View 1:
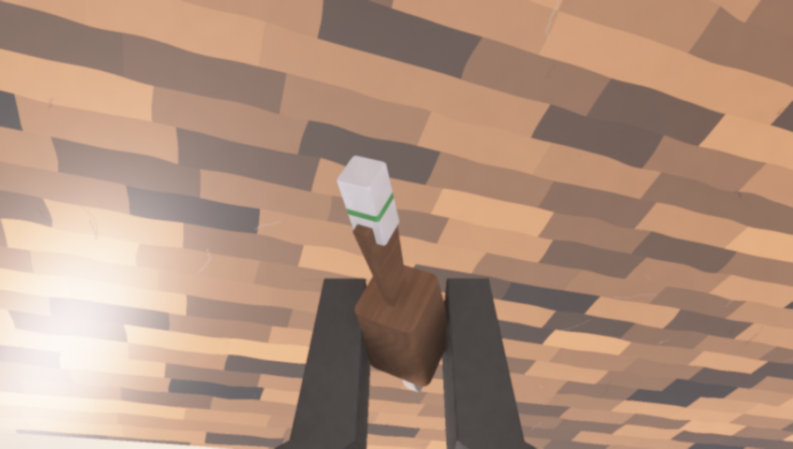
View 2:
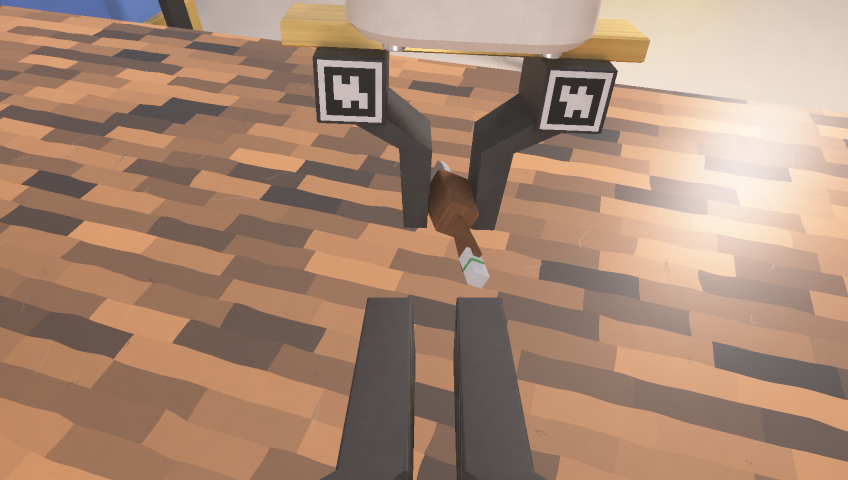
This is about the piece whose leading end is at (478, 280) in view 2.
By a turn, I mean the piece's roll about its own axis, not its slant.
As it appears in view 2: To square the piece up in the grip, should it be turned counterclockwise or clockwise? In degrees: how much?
Counterclockwise, 25.1 degrees
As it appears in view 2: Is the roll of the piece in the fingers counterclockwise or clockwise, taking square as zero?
Clockwise
